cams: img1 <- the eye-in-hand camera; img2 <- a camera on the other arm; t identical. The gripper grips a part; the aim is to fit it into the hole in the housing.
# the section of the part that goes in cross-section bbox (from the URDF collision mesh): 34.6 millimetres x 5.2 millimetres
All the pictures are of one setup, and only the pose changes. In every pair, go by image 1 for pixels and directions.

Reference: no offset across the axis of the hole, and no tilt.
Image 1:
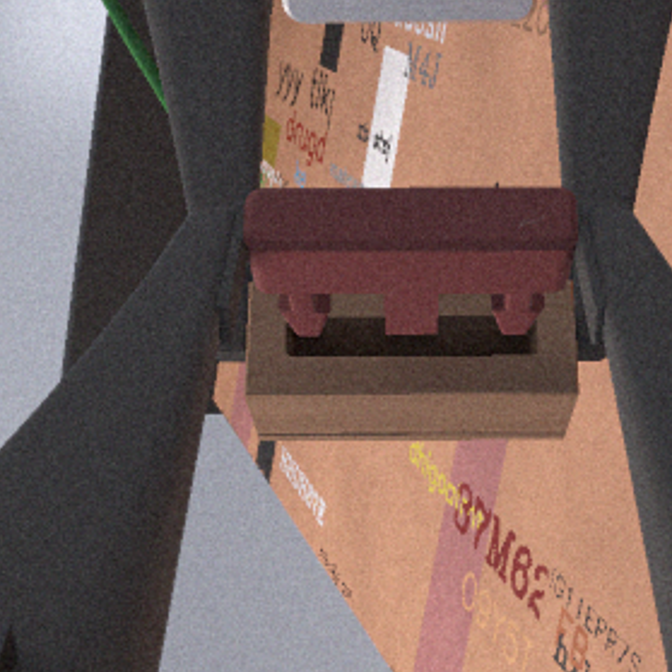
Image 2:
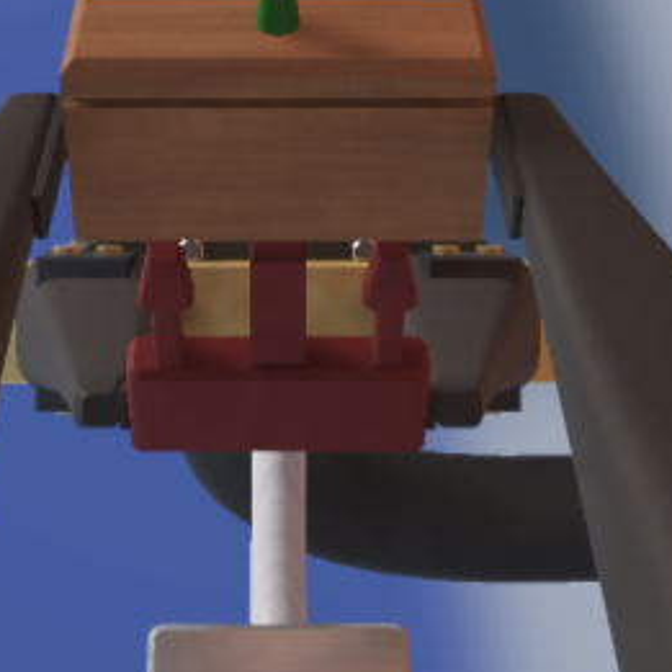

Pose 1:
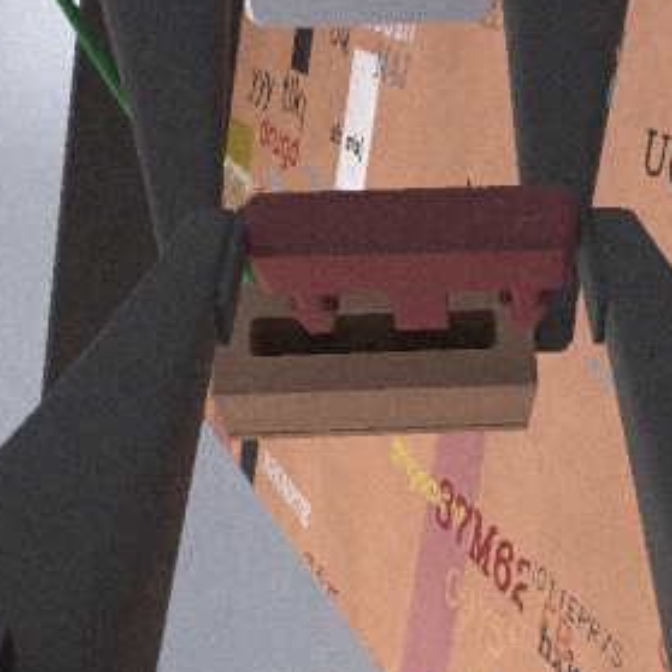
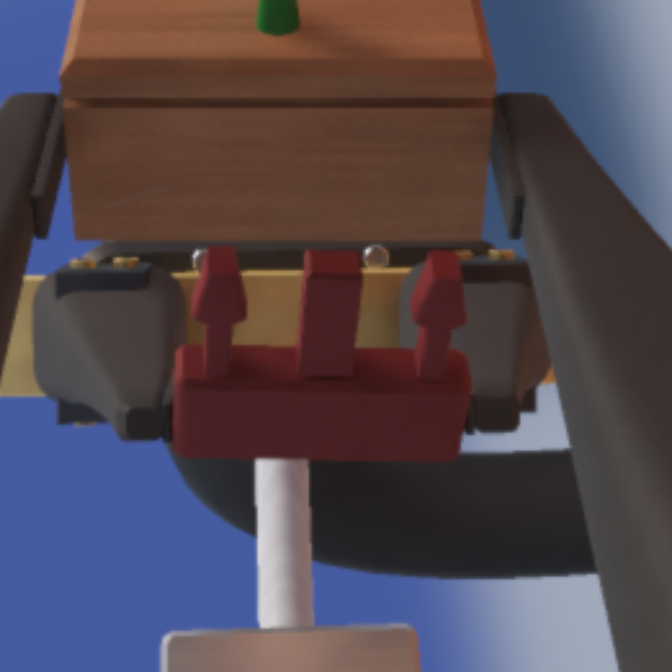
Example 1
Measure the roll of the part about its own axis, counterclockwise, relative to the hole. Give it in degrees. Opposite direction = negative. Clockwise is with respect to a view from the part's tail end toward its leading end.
-2
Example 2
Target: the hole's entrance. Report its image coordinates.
[373, 332]
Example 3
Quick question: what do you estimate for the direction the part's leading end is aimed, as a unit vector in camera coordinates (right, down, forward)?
[0.06, 0.40, 0.92]

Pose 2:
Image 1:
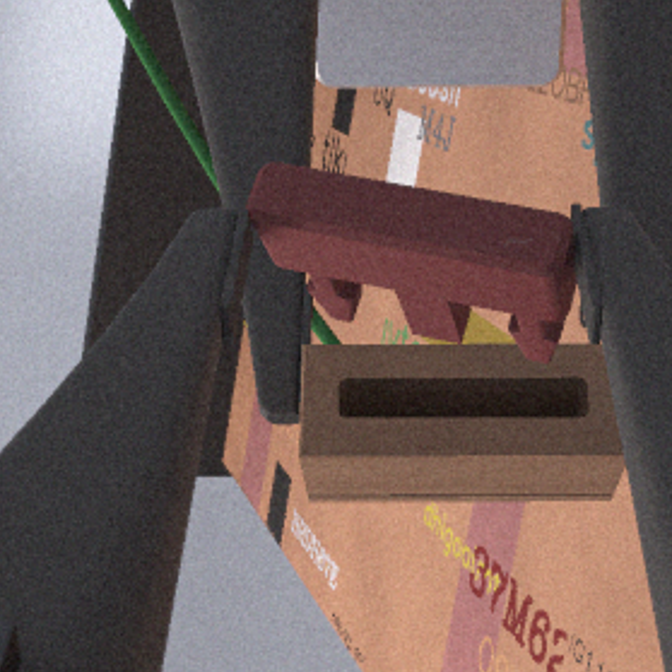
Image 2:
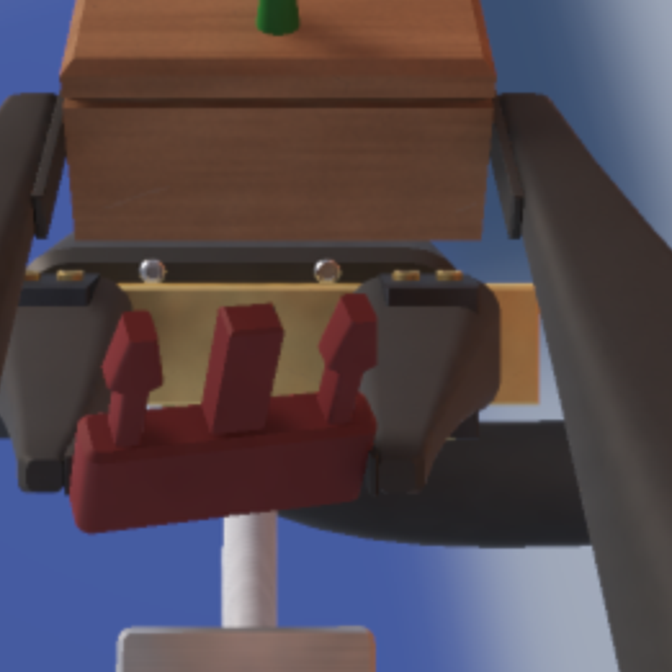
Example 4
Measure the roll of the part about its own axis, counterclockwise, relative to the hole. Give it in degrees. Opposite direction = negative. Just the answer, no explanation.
-16
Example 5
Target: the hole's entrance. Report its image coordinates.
[463, 397]
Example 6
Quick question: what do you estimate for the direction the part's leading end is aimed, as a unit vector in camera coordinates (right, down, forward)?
[0.16, 0.45, 0.88]
